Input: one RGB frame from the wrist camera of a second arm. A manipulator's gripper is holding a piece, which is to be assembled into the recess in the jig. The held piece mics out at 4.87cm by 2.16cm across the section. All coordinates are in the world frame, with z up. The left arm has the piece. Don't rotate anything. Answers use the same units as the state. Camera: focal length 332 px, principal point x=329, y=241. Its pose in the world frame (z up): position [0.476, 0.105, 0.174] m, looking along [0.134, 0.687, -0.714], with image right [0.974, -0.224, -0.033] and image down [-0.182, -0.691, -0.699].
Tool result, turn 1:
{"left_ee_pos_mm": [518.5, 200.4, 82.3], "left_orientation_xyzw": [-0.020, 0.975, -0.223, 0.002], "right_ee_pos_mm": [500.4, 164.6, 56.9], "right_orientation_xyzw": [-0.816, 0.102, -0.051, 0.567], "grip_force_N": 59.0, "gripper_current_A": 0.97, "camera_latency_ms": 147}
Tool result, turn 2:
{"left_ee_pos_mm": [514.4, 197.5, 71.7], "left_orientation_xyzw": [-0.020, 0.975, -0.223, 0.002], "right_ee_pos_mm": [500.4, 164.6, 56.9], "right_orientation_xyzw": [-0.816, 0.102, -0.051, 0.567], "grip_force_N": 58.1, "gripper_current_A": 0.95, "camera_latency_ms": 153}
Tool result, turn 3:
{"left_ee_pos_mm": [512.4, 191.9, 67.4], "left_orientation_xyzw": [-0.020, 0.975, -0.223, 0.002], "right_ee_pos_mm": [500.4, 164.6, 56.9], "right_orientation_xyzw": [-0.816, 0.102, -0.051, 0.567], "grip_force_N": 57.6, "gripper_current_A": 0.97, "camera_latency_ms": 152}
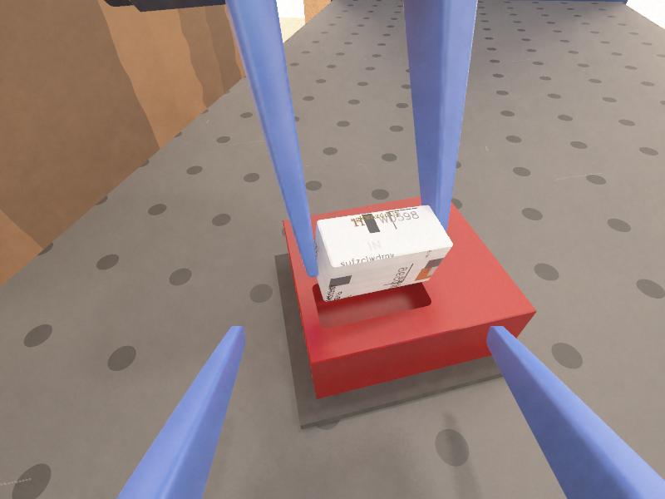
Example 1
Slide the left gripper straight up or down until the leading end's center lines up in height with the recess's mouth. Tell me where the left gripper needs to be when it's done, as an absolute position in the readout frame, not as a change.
[512.4, 191.9, 52.5]

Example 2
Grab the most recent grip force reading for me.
57.6 N
